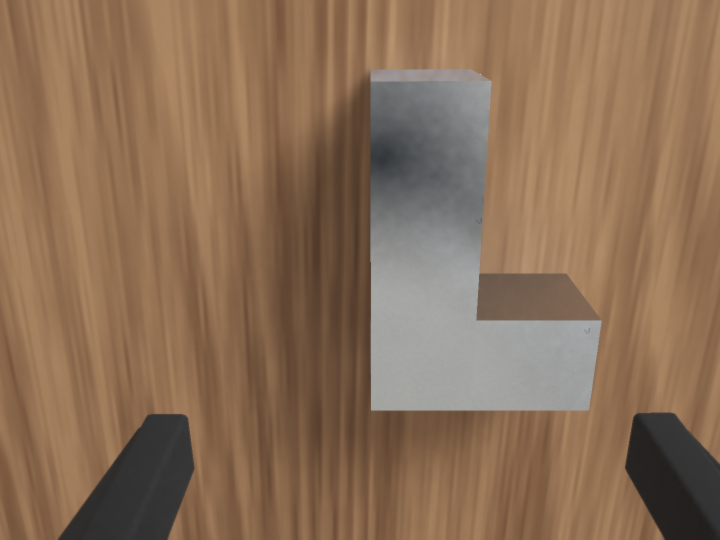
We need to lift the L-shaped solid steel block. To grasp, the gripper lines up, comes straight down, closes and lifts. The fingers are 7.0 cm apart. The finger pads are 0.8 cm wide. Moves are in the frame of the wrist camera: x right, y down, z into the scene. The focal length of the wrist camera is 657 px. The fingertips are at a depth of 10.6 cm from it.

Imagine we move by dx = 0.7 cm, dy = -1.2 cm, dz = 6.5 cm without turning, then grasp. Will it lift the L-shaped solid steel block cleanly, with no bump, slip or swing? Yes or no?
No

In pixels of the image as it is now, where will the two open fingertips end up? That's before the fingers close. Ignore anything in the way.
(281, 329) and (551, 328)
